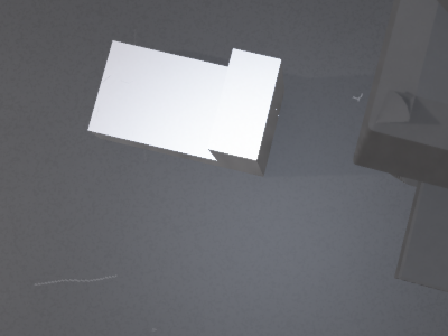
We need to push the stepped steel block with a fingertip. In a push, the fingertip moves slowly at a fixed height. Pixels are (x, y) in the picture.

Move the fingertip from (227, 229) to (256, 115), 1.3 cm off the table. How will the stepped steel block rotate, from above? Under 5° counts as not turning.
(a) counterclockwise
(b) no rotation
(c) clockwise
a

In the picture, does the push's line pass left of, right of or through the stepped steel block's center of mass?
Right of it

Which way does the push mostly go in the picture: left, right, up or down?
up
